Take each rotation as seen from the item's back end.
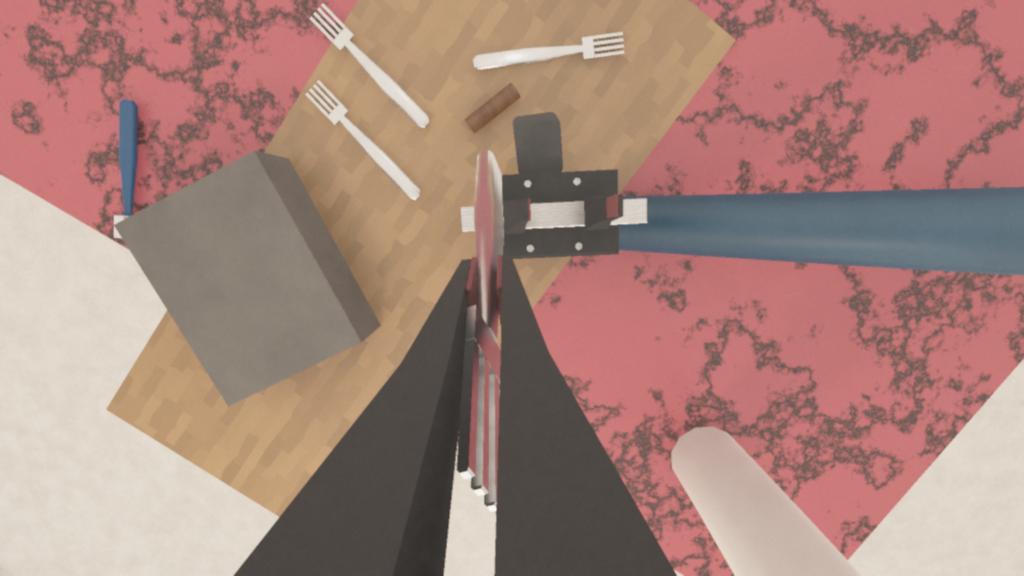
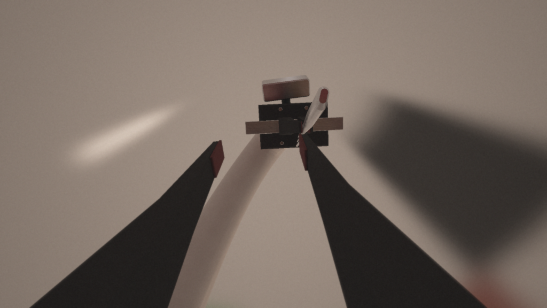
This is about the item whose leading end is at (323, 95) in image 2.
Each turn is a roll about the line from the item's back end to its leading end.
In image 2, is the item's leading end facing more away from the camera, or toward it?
toward

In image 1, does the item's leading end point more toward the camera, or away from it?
away

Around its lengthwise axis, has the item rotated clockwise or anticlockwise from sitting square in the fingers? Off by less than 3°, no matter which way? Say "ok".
anticlockwise
